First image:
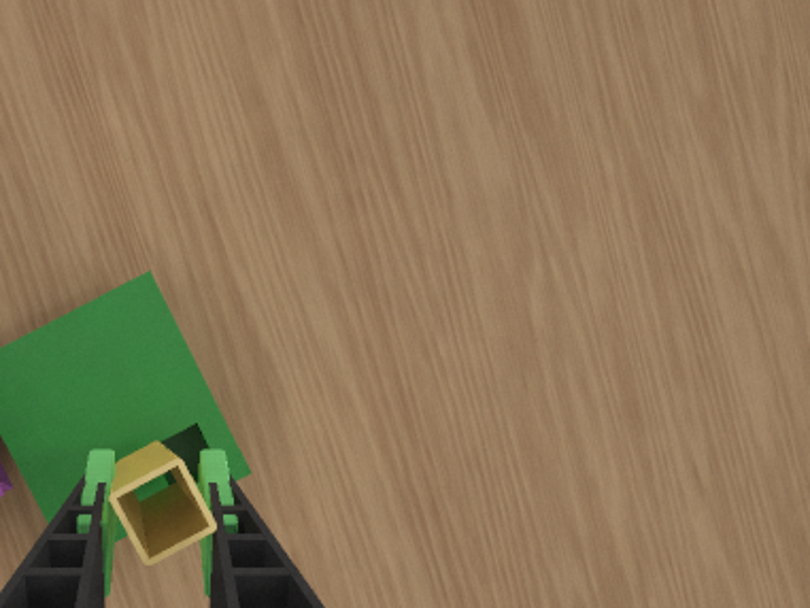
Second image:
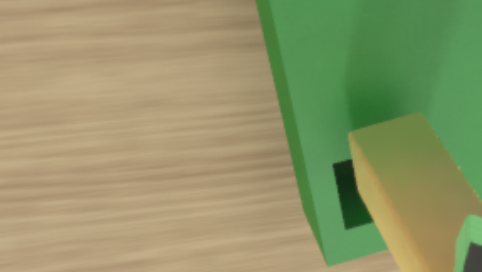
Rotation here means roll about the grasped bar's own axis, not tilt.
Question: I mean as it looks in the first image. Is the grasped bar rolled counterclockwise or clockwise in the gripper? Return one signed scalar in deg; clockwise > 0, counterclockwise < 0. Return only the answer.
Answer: -28
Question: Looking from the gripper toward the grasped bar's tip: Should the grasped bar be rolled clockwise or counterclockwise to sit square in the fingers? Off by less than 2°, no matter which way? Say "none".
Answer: clockwise
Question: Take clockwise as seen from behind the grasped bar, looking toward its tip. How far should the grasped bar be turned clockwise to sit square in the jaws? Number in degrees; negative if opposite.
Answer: 28
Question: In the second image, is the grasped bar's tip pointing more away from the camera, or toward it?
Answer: away
